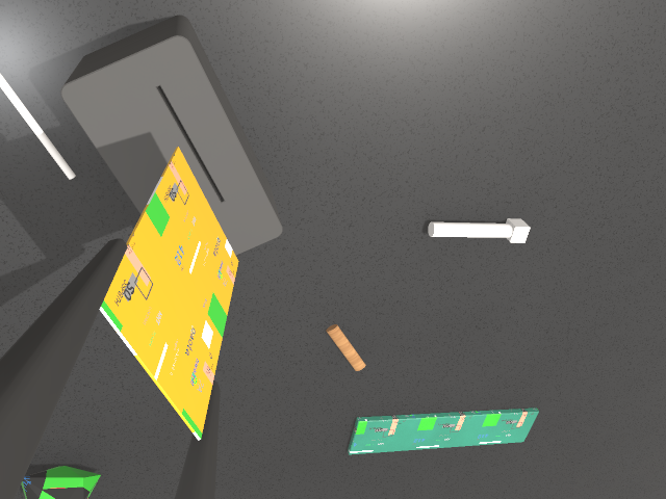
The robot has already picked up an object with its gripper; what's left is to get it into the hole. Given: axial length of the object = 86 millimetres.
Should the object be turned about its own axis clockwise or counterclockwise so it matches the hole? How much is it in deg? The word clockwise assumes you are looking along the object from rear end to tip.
counterclockwise, 2 degrees
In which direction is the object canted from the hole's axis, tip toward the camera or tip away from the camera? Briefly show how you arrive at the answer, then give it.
Tip at x=209, y=207
50 mm back along its center line: x=182, y=290
If it were straight, that would be at x=215, y=281
The difference has a component of 9.1 px away from the camera
At about 2.64 px/mm, that's 9.1 / 2.64 = 3.4 mm
Its rear end leans asin(3.4 / 50) = 4° that way, so its tip points toward the camera
=> toward
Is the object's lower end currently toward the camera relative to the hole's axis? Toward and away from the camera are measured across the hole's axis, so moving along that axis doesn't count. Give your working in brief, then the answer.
Tip at x=209, y=207, hole at x=192, y=148
Gap along the axis ≈ 25.4 mm
Pushed straight in, it lands at x=207, y=180
Its miss has a component of 32.6 px away from the camera
Scale that way ≈ 2.24 px/mm
Offset = 32.6 / 2.24 = 14.6 mm
=> no
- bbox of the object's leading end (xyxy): [178, 149, 237, 259]
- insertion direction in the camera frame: [-0.22, -0.52, 0.83]
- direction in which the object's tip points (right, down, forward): [-0.02, -0.57, 0.82]
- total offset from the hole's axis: 15.6 mm
